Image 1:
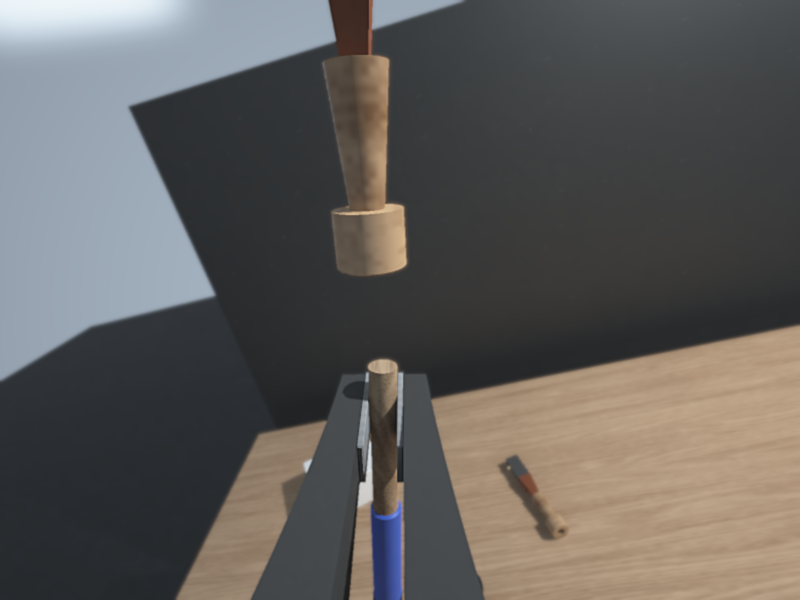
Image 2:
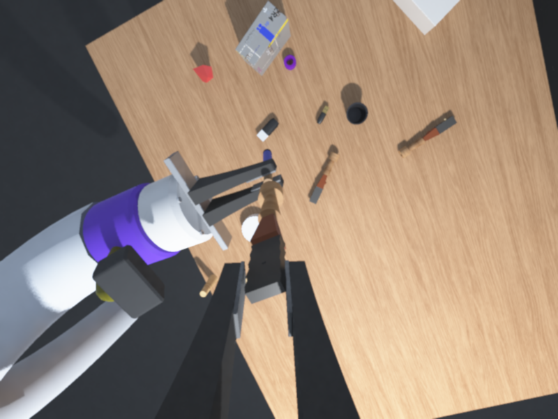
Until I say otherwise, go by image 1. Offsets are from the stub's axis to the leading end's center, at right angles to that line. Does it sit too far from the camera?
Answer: Yes.
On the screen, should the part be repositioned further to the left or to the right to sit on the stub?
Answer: It should be repositioned further to the right.
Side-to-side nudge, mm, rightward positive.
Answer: 2 mm
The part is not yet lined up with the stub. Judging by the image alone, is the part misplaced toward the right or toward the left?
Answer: Toward the left
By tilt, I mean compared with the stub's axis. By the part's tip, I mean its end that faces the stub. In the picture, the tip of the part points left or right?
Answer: right
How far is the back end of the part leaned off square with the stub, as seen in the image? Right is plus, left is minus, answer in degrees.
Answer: -3°
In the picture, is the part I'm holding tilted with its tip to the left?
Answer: No
